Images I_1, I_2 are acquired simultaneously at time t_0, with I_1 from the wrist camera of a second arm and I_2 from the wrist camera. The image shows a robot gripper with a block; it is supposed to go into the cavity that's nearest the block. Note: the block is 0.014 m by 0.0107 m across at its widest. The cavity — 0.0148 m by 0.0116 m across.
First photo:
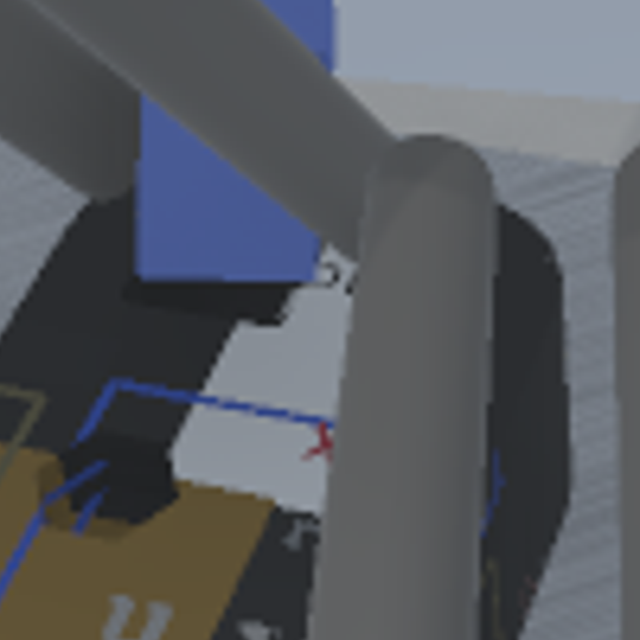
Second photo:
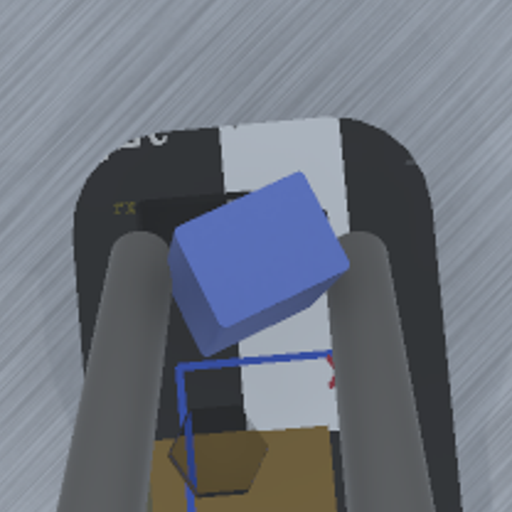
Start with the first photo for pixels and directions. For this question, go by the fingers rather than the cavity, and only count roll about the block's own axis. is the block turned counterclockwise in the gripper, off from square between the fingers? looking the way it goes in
yes

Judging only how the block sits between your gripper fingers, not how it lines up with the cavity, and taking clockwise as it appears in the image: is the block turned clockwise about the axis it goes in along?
No

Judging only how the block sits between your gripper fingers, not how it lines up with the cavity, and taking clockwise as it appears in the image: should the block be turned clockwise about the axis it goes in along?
Yes

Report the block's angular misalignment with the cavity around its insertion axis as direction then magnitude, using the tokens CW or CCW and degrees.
CCW 21.3

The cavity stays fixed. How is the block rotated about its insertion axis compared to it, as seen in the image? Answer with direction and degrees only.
counterclockwise 21.3 degrees

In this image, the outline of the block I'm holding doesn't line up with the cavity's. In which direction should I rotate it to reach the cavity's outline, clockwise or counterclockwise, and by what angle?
Clockwise, 21.3°.

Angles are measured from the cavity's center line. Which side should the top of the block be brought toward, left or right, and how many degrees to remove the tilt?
Left, 9.7°

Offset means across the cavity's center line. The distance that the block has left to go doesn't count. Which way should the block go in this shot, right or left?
It should go left.

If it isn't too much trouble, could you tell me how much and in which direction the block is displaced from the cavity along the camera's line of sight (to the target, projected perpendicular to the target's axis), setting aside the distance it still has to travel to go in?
8.2 mm toward the camera
